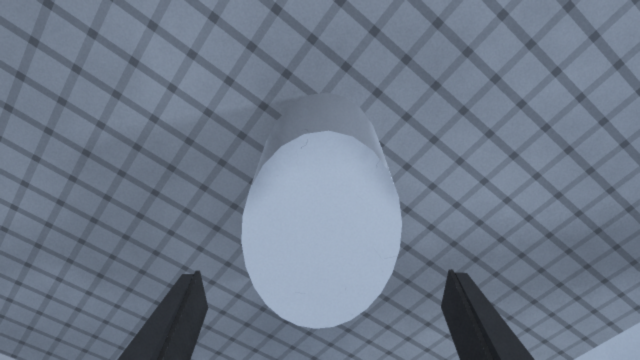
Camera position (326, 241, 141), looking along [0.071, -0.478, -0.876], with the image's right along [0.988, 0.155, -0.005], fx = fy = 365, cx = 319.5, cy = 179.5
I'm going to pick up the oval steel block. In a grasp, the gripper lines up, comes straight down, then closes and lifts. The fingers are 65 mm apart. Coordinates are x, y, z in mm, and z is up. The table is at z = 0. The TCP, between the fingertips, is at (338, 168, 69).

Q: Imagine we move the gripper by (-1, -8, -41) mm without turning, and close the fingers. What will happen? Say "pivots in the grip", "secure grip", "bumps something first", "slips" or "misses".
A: secure grip

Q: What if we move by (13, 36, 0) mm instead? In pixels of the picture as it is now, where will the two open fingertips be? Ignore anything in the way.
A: (261, 181) and (548, 179)

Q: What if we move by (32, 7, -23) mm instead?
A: (324, 230) and (525, 229)

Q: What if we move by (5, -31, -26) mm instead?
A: (237, 299) and (411, 298)
